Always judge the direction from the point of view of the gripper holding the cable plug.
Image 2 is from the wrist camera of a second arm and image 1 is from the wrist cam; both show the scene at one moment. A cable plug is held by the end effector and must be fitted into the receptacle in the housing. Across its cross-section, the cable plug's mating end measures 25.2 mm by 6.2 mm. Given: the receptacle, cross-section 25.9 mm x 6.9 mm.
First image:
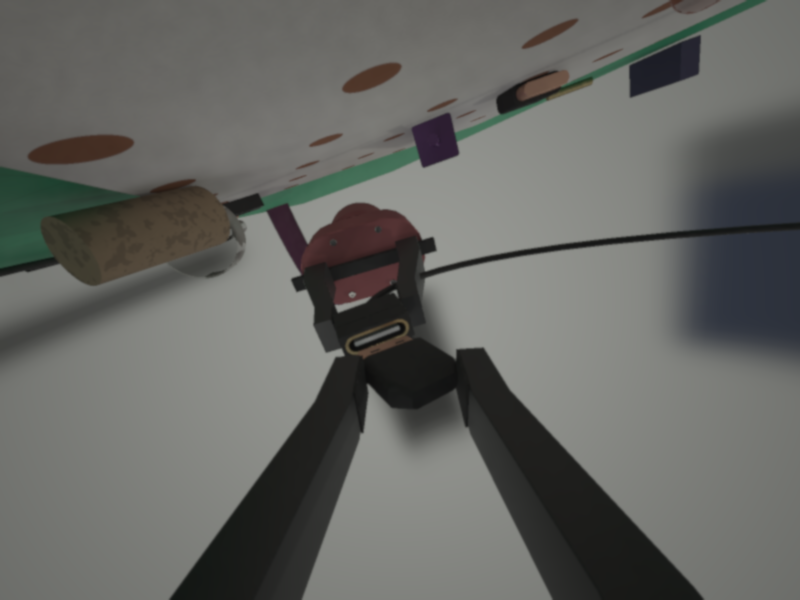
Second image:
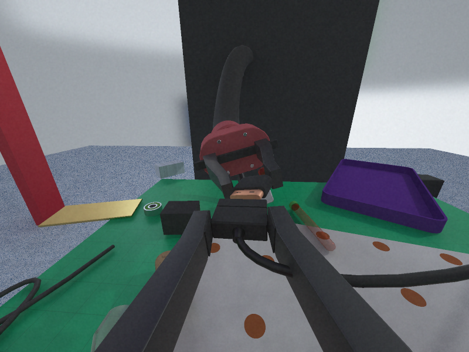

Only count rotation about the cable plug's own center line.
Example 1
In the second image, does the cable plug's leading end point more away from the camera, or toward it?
toward

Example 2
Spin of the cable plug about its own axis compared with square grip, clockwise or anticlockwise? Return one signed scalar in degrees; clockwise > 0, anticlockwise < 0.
3
